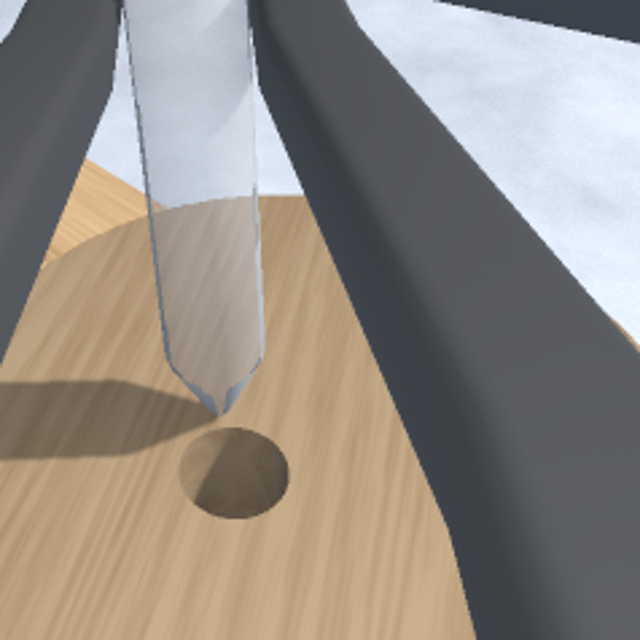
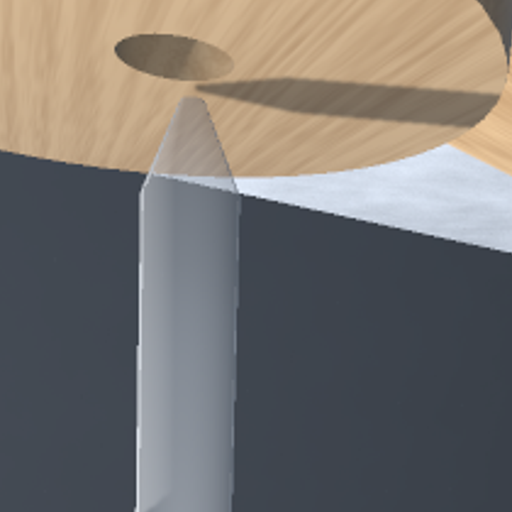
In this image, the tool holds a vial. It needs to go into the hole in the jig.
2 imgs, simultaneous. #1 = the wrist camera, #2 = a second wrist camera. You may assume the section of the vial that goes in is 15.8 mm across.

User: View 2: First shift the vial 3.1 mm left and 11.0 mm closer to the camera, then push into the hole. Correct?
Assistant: Not yet. Tilt the vial's rear end 3° left and 7° farther from the camera, pivoting on its tip. Then make that move, and guide it straight in.
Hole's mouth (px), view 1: x=233, y=471
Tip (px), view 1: x=219, y=404
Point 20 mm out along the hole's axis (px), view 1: x=235, y=372
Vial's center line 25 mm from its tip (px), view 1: x=210, y=296
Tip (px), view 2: x=192, y=102
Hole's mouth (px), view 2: x=174, y=59
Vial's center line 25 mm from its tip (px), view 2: x=189, y=265
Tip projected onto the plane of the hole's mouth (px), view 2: x=193, y=87
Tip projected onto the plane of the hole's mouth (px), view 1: x=219, y=414

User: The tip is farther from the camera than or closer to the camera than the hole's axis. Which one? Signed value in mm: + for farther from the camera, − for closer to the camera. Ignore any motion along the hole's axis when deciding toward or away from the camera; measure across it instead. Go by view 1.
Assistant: 11.2

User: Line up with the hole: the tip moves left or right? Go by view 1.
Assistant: Right

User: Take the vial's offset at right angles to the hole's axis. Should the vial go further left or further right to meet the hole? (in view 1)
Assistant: right
